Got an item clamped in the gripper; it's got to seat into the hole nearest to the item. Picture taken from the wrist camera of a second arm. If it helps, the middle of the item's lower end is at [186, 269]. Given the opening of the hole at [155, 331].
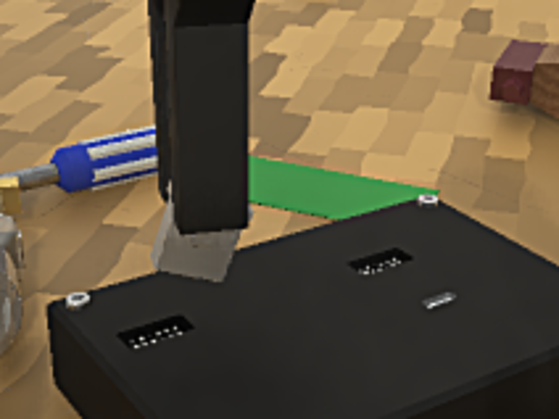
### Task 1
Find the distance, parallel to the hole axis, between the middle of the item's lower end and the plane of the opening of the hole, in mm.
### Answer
12.7 mm
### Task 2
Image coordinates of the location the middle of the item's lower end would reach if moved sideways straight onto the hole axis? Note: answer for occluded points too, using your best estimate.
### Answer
[153, 278]
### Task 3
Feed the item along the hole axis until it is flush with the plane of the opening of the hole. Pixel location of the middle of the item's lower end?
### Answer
[187, 321]
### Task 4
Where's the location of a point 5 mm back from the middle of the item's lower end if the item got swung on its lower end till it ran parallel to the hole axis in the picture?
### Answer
[185, 248]
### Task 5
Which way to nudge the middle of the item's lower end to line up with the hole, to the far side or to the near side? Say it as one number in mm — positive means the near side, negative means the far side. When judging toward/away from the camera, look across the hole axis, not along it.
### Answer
+3.2
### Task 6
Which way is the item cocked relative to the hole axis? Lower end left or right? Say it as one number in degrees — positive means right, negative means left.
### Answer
-19
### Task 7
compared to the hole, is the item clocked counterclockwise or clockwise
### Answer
clockwise
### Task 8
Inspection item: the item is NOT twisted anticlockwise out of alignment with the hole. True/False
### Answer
True
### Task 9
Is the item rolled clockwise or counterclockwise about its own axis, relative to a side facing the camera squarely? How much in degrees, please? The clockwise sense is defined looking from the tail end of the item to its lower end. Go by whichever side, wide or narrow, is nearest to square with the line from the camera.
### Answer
19 deg counterclockwise
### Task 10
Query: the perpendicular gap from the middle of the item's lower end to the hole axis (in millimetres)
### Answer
7.5
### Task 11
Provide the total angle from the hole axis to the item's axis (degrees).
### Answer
19
